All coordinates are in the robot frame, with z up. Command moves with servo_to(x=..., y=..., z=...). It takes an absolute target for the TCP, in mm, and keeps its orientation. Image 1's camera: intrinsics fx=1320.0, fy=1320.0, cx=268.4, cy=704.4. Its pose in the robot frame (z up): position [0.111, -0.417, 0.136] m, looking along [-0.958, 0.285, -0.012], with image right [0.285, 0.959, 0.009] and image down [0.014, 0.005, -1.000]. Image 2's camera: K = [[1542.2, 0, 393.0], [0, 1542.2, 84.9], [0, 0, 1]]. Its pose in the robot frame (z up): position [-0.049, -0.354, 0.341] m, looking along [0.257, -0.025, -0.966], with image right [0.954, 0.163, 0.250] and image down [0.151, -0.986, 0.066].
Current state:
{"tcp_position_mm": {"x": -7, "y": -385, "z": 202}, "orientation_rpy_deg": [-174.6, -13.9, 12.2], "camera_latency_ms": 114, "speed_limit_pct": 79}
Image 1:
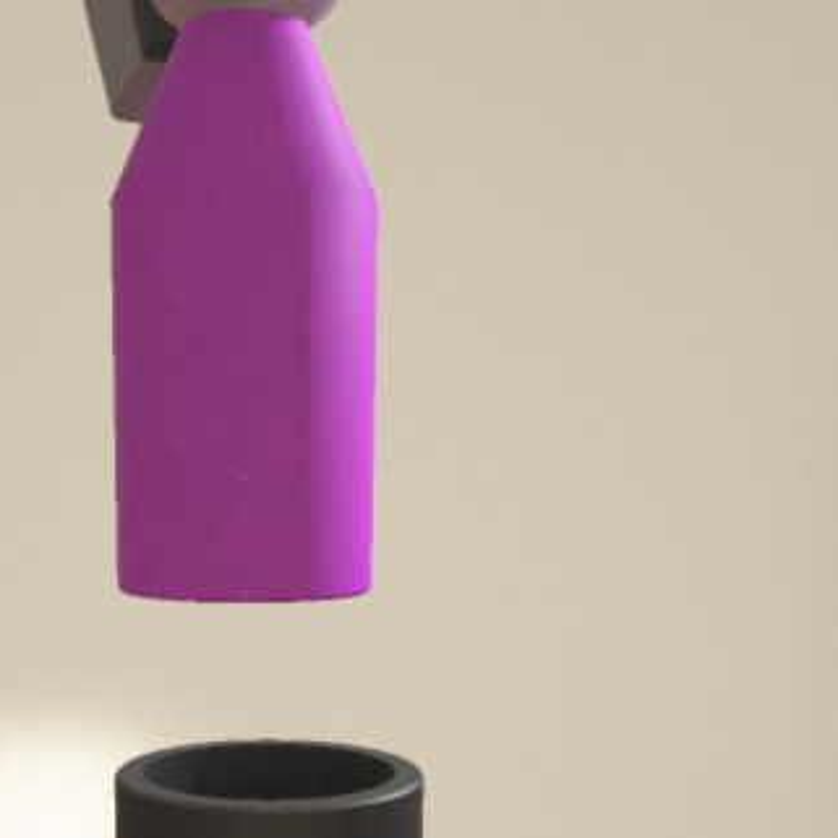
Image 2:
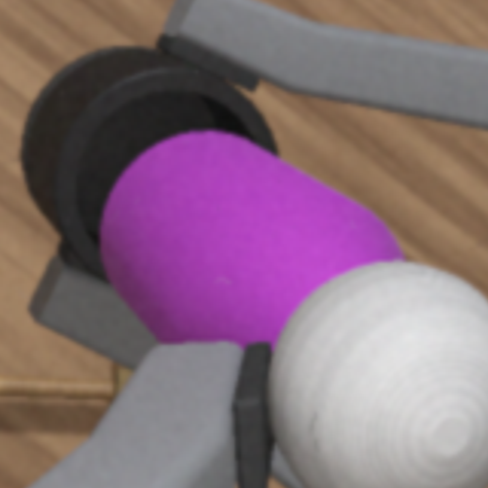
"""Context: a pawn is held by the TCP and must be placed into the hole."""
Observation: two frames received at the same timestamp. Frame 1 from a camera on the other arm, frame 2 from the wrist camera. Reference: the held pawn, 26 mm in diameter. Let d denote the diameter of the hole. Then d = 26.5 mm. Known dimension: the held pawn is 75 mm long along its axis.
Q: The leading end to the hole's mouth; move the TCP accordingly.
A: servo_to(x=-9, y=-382, z=184)

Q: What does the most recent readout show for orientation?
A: [-174.6, -13.9, 12.2]
